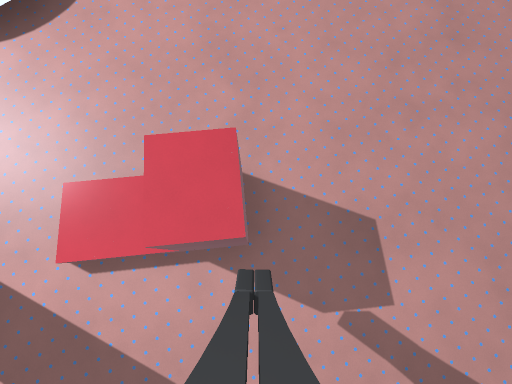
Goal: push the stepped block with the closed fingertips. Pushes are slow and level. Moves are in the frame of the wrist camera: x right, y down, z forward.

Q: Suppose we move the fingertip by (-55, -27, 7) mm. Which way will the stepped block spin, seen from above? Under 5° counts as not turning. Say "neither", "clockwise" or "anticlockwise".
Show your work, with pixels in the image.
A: The push goes from (254, 279) to (159, 228).
In the image, it goes mostly left.
The center of mass is at (183, 204). Projected to the push's height, it's at (173, 197).
The push's line passes below the center of mass.
Pushing left, below the center of mass, turns it clockwise.
Answer: clockwise

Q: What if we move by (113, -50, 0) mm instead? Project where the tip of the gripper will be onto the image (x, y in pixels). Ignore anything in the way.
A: (460, 189)

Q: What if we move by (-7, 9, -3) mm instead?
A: (241, 298)

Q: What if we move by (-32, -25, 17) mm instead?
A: (202, 229)

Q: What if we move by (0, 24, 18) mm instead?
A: (254, 309)
